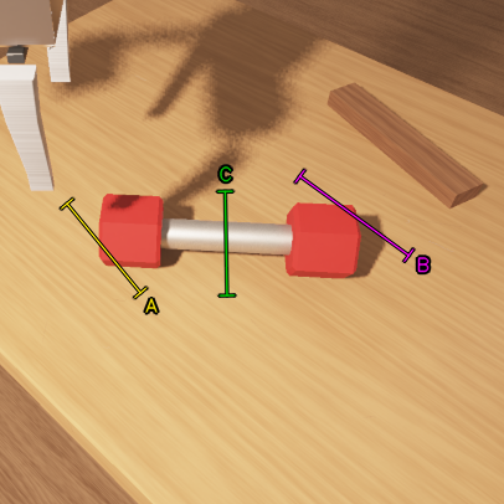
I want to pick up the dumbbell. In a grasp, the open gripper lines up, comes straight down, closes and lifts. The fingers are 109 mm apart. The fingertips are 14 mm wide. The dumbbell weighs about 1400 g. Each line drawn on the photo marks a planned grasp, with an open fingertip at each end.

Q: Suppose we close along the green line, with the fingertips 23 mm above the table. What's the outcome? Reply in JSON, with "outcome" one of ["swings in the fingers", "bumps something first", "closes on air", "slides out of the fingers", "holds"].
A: {"outcome": "holds"}
